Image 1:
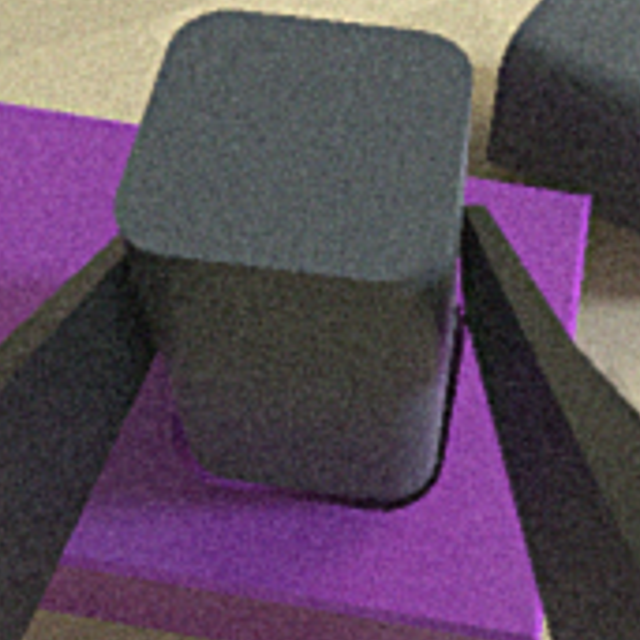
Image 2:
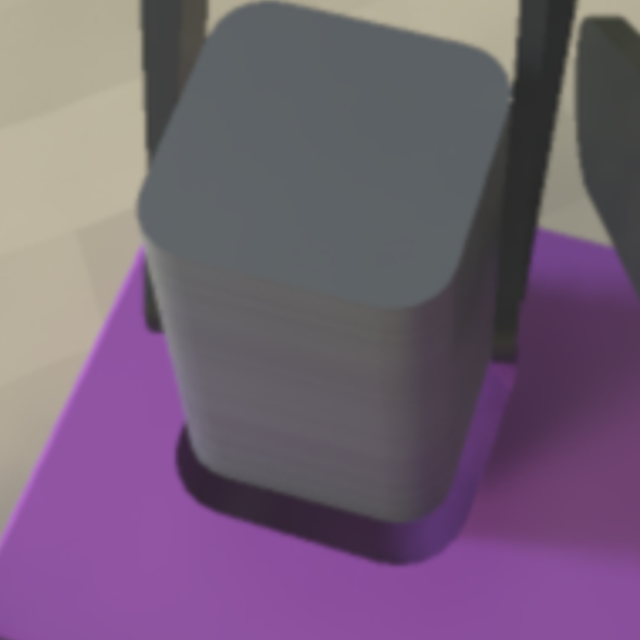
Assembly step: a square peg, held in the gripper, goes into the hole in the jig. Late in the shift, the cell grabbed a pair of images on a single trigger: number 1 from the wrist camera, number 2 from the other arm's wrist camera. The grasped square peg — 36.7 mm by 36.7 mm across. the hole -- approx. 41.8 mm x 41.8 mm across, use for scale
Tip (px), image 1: (326, 378)
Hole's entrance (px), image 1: (324, 375)
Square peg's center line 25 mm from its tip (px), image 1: (317, 291)
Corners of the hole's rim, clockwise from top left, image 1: (228, 247), (474, 287), (433, 522), (154, 474)
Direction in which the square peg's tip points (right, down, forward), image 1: [-0.04, 0.56, 0.83]
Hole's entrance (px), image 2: (349, 402)
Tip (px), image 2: (346, 379)
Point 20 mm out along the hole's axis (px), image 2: (339, 334)
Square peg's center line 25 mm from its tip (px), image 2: (339, 289)
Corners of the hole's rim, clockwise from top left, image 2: (264, 240), (535, 315), (445, 584), (152, 493)
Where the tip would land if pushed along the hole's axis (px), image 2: (348, 388)
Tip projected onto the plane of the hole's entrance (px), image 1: (327, 387)

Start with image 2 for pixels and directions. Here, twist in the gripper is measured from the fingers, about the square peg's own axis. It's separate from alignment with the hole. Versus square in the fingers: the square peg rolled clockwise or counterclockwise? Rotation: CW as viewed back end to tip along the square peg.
Clockwise

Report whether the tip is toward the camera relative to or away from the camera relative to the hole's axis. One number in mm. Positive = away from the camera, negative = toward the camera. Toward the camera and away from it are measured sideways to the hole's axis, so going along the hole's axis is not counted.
2.2

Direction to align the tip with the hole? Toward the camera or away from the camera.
Toward

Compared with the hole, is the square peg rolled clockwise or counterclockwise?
Counterclockwise

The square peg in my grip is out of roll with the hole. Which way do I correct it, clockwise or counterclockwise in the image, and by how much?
Clockwise, by 2°.

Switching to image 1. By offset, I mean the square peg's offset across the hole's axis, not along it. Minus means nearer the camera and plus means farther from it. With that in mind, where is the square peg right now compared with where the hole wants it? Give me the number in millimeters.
-2.1 mm

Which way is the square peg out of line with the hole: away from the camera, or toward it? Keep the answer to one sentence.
It is out of line toward the camera.
